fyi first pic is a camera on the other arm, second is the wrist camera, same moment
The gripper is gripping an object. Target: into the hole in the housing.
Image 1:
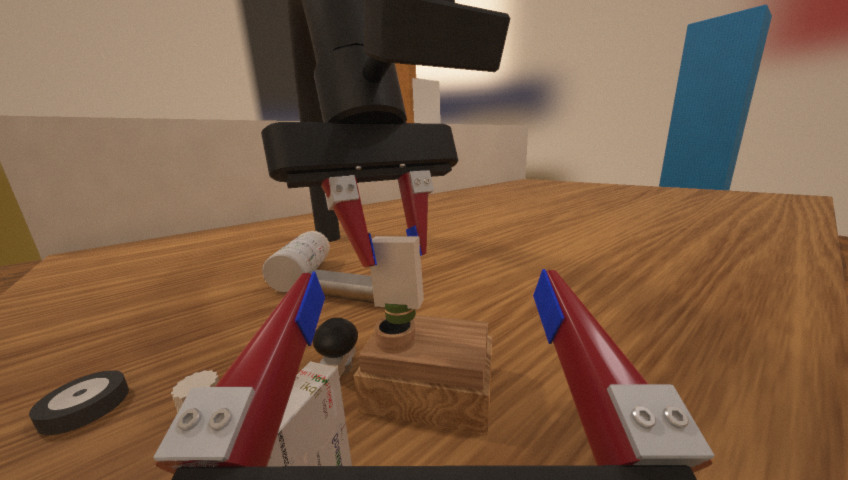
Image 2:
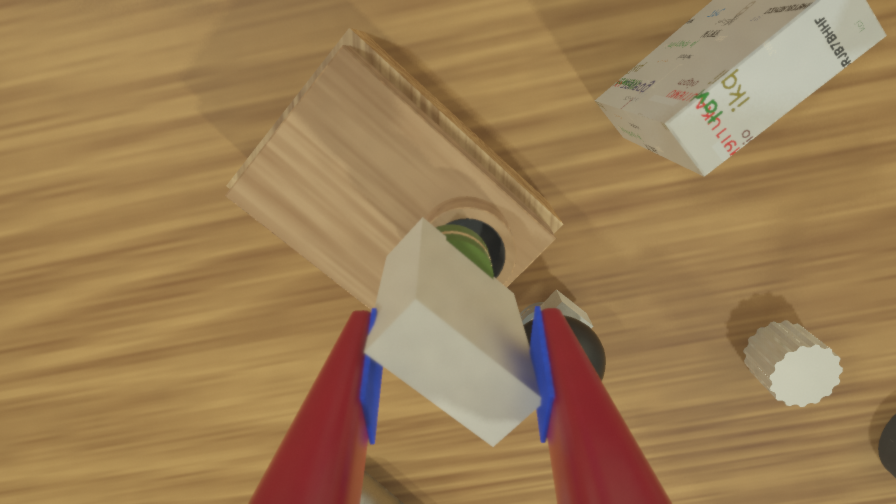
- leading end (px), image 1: (400, 316)
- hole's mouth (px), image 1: (394, 325)
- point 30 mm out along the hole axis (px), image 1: (392, 290)
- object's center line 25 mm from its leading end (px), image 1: (398, 287)
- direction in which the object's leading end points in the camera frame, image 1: [0.07, 0.96, 0.27]
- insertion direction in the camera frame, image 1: [0.04, 0.96, 0.29]
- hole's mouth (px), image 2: (466, 255)
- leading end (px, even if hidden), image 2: (450, 260)
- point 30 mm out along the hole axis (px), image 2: (470, 294)
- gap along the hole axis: 7.0 mm
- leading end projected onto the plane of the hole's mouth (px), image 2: (450, 252)
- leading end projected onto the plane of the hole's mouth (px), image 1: (401, 324)
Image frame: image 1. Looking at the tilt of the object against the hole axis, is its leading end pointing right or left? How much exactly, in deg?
1.4° right
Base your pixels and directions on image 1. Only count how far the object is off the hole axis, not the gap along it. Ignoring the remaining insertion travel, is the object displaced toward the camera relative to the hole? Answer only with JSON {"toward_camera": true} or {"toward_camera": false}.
{"toward_camera": false}
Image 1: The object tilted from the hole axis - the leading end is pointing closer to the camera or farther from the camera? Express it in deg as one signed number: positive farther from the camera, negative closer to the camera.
-1.2
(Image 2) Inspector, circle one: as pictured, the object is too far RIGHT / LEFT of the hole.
Left
